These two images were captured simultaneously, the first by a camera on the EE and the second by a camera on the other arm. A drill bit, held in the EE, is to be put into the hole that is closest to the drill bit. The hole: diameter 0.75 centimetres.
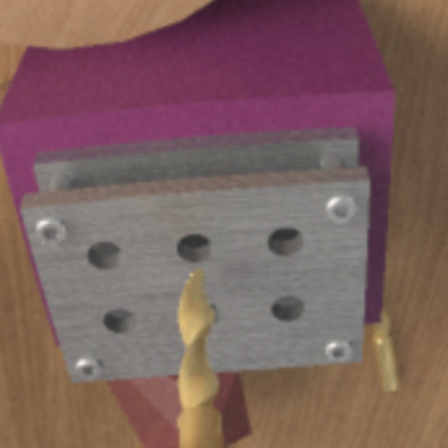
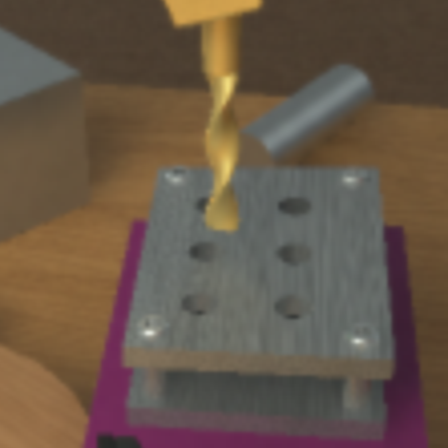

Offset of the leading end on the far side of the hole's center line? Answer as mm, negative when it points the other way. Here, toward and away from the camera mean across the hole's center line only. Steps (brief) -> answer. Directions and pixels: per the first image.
The first image: leading end at (196, 281), hole at (194, 248)
The second image: leading end at (221, 226), hole at (205, 251)
Let g be the gap along the axis, d the offset away from the first image's camera, and s the offset to the right in the first image
s ≈ 0.4 mm
In the first image it looks 6.7 mm out along the axis: 0.62 g + 0.79 d = 6.7
In the second image it looks 5.3 mm out along the axis: 0.82 g - 0.11 d + 0.56 s = 5.3
Solving: g = 6.6 mm, d = 3.3 mm
So: +3.3

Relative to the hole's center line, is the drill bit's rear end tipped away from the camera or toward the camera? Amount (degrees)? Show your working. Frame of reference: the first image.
If it were straight, the drill bit would be seen about 41° from end-on
It's seen about 40° from end-on
Its rear end leans 41 - 40 = 1° toward the camera, so its leading end points away from the camera
So: 1° toward

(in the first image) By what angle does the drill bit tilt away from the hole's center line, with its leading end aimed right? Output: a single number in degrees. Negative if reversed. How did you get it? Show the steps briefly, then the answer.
Leading end at (196, 281)
30 mm back along its center line: (199, 392)
If it were straight, that would be at (195, 393)
The difference has a component of 3.7 px right
At about 5.71 px/mm, that's 3.7 / 5.71 = 0.6 mm
Its rear end leans asin(0.6 / 30) = 1° that way, so its leading end points left
So: -1
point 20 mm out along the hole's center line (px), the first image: (193, 315)
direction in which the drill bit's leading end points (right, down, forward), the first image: [-0.09, -0.72, 0.68]
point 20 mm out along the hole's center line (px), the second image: (205, 171)
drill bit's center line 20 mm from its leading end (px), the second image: (221, 142)
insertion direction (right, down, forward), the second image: [0.12, 0.77, 0.62]
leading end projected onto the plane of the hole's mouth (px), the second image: (221, 251)
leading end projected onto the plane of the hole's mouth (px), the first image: (196, 261)

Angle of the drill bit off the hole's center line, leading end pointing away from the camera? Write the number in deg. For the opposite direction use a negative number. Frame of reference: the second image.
-1

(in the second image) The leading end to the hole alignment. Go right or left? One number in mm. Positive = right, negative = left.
-3.3

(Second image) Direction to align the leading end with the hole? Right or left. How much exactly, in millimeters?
3.3 mm left
